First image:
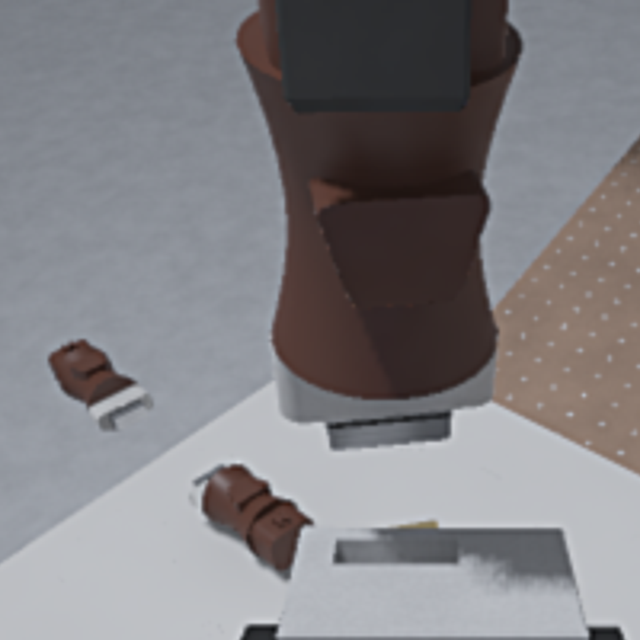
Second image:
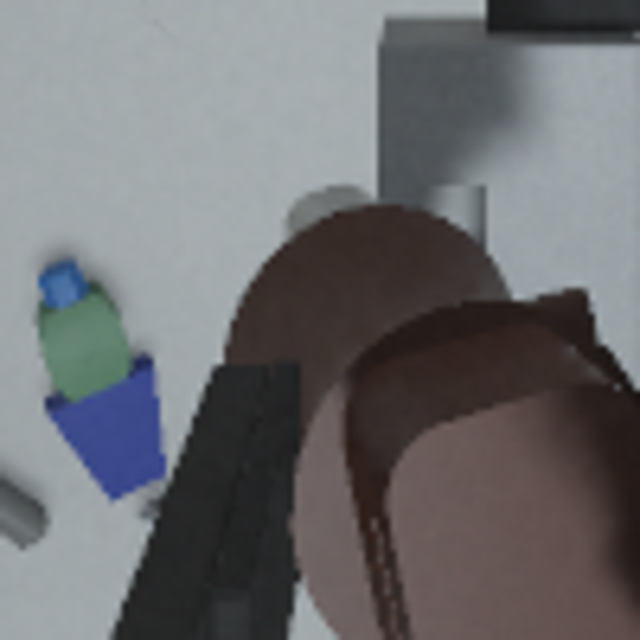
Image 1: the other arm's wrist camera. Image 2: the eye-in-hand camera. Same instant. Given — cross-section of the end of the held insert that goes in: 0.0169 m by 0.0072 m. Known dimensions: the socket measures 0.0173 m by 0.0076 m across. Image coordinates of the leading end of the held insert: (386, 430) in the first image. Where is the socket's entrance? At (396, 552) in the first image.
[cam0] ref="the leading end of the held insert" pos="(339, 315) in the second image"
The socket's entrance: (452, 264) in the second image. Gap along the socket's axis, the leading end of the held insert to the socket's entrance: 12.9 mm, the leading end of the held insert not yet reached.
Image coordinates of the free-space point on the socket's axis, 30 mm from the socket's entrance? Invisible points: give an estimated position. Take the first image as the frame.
(391, 328)
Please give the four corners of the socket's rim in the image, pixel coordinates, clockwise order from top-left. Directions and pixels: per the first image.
(336, 539), (458, 539), (460, 565), (331, 565)
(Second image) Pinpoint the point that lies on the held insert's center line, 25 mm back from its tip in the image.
(401, 394)
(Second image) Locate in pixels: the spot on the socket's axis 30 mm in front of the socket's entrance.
(453, 357)
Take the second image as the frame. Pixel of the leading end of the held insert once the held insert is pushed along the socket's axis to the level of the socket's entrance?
(347, 278)
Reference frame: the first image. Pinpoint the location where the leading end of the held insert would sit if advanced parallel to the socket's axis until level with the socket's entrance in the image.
(389, 515)
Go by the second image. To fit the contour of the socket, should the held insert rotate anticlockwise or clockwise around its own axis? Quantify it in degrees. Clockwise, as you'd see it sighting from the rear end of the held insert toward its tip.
11 degrees clockwise
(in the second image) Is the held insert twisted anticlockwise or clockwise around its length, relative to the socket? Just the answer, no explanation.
anticlockwise
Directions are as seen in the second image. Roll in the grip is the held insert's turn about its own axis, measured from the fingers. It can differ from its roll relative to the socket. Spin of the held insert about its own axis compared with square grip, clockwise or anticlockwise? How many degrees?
11 degrees anticlockwise
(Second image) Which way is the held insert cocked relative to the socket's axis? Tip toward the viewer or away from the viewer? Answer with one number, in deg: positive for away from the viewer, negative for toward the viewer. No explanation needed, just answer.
3
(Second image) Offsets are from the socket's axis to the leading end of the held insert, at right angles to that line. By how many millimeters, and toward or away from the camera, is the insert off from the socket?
2.5 mm away from the camera.
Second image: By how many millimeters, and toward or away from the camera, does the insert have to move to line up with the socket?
2.5 mm toward the camera.
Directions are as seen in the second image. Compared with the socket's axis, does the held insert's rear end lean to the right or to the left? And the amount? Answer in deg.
16 degrees right
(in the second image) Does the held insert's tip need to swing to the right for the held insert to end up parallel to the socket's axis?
yes
